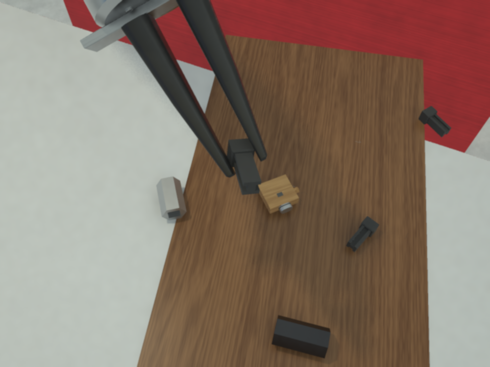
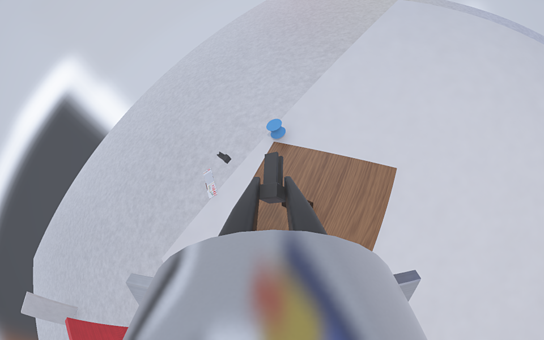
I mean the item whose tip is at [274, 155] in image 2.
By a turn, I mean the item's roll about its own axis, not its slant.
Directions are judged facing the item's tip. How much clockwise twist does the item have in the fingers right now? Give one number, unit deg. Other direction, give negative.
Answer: +29

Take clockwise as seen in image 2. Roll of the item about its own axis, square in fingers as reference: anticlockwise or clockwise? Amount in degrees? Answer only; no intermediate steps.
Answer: anticlockwise, 29°

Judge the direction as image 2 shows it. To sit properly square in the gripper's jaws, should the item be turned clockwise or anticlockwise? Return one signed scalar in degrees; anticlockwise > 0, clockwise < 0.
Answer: -29

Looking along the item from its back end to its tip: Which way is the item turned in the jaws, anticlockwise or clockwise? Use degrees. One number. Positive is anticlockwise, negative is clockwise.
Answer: +29
